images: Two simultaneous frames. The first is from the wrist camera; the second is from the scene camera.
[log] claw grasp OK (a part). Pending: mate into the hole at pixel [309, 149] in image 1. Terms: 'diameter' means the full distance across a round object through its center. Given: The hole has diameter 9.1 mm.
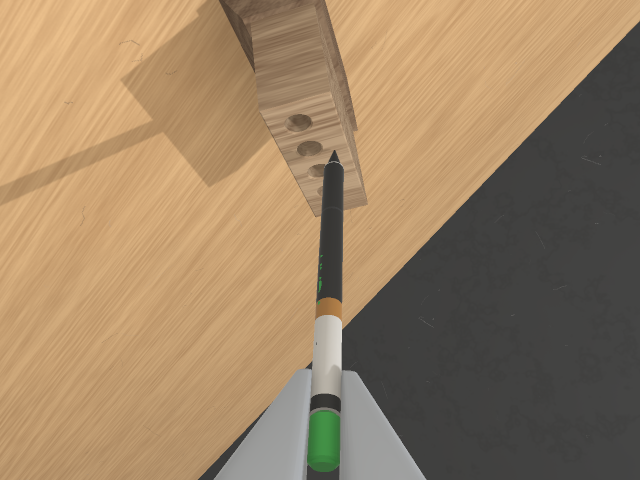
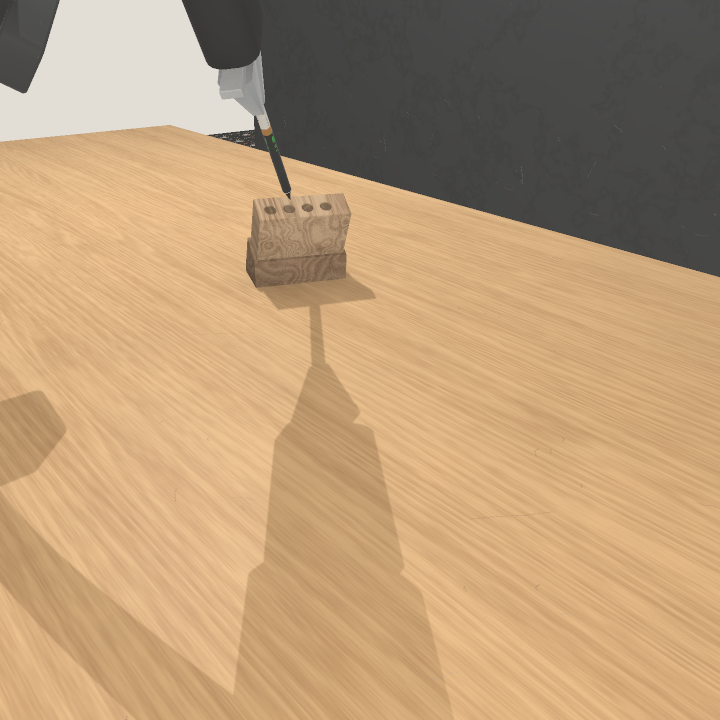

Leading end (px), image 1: [334, 150]
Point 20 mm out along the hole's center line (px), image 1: [316, 194]
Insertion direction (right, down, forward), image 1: [-0.13, -0.87, 0.47]
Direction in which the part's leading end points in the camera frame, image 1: [0.04, -0.70, 0.72]
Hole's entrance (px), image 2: [289, 208]
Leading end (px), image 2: [290, 199]
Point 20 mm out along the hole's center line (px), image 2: [291, 188]
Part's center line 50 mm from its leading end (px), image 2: [275, 155]
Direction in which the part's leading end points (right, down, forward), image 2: [0.13, 0.43, 0.89]
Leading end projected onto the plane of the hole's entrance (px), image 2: [290, 200]
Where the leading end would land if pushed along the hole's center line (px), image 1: [334, 148]

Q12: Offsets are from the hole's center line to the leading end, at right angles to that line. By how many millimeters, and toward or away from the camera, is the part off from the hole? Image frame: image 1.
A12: 1.4 mm away from the camera.

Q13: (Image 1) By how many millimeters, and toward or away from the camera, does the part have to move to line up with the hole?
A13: 1.4 mm toward the camera.

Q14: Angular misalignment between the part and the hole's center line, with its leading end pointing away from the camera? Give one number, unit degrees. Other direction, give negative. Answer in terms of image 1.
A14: 19

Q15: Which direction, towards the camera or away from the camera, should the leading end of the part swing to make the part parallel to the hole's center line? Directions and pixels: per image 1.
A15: Towards

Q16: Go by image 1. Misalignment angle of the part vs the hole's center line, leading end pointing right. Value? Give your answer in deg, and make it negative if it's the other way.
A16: 7

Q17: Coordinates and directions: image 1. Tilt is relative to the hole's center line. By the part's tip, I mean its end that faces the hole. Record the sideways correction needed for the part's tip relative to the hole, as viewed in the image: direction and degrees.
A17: Left, 7°

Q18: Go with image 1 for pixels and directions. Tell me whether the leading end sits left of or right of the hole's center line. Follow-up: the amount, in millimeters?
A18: Right, 9.1 mm

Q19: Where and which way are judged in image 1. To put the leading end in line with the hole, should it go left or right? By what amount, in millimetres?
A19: Left, 9.1 mm
